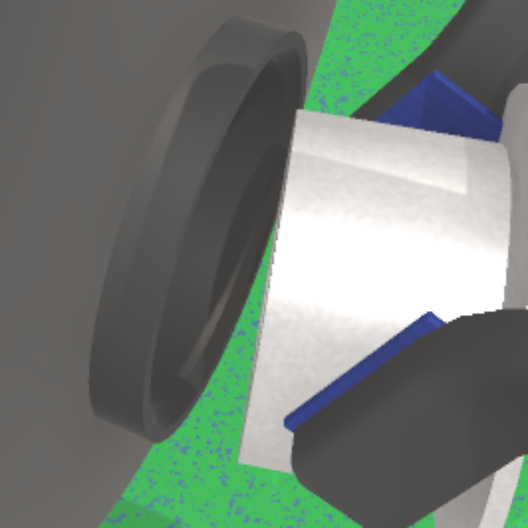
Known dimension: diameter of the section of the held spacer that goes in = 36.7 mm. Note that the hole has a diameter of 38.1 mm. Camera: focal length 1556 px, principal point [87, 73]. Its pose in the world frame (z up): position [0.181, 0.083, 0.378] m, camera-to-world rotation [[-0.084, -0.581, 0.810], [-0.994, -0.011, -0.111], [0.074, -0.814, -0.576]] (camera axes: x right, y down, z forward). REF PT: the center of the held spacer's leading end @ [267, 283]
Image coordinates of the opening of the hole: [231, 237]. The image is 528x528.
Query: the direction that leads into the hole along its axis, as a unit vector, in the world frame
[0.50, 0.87, 0.00]
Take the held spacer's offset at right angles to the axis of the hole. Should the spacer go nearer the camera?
Yes
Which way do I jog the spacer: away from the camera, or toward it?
toward
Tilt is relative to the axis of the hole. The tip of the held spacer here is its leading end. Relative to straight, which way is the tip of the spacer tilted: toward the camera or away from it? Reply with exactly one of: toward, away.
toward
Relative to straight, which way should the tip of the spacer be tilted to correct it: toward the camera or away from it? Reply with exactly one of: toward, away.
away
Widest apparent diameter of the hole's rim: 372 px
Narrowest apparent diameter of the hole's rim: 73 px
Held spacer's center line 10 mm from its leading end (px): [364, 301]
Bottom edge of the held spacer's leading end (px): [237, 460]
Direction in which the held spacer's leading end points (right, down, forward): [-0.98, -0.17, 0.12]
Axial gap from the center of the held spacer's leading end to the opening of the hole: 4.6 mm
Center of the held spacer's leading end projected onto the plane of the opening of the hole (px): [226, 268]
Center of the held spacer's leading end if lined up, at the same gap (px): [272, 252]
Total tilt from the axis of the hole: 14°
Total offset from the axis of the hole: 4.4 mm
